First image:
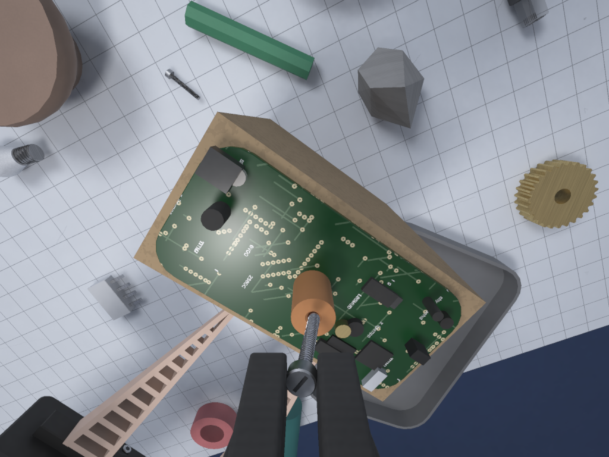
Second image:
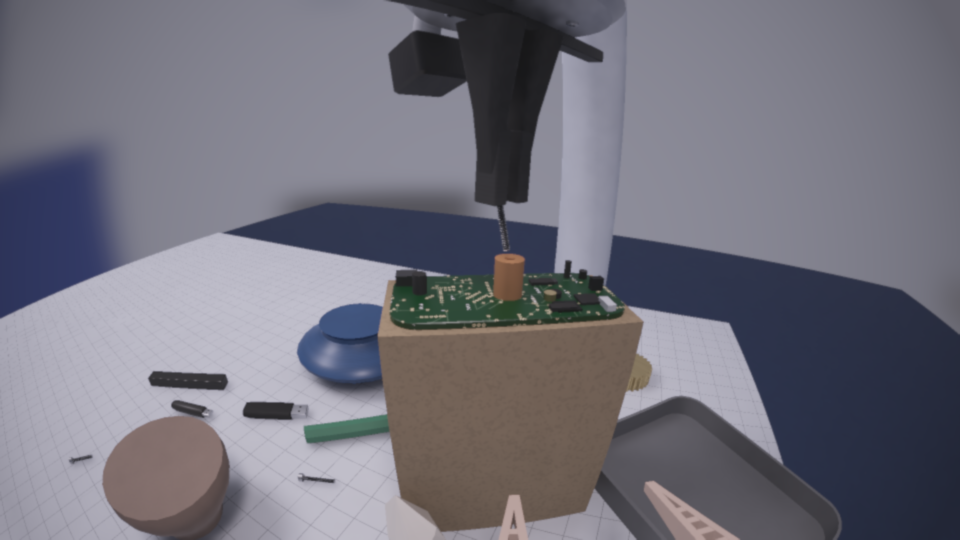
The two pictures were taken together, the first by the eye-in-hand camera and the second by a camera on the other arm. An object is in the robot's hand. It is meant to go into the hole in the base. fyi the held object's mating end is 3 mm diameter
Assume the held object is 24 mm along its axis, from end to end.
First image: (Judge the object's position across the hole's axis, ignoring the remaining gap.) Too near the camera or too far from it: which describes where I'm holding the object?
Too near the camera.
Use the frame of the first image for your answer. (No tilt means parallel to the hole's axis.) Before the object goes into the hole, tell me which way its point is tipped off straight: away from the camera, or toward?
Away
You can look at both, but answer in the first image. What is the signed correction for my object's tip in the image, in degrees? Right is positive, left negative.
-7°
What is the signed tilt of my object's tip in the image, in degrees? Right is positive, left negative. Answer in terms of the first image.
7°
